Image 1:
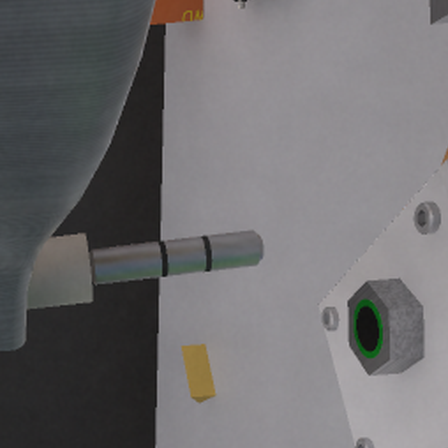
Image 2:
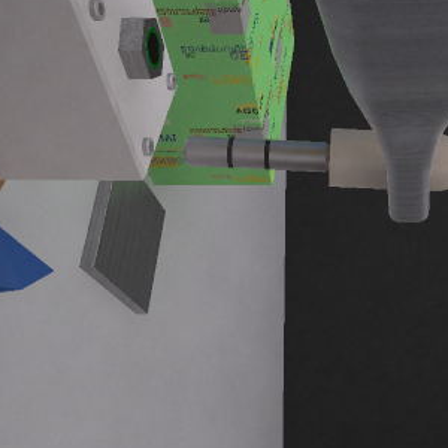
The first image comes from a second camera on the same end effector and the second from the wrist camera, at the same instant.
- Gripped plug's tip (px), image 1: (259, 247)
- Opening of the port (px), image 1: (367, 328)
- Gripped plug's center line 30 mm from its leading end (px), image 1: (88, 267)
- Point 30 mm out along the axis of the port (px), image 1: (167, 344)
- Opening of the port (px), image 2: (153, 48)
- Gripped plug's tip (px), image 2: (185, 150)
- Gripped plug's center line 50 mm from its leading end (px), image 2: (423, 161)
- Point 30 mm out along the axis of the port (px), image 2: (292, 49)
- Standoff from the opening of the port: 8.8 mm
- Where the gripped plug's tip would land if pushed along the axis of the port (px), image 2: (143, 150)
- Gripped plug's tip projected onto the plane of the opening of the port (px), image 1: (310, 243)

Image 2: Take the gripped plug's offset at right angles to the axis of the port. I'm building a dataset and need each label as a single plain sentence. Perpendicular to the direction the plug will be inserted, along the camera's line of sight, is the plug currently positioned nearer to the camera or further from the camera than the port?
It is positioned nearer to the camera.

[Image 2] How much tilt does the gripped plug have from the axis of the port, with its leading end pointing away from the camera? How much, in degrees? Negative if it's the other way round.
-3

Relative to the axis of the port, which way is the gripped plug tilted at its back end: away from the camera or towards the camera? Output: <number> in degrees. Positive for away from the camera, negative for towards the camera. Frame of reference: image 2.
3
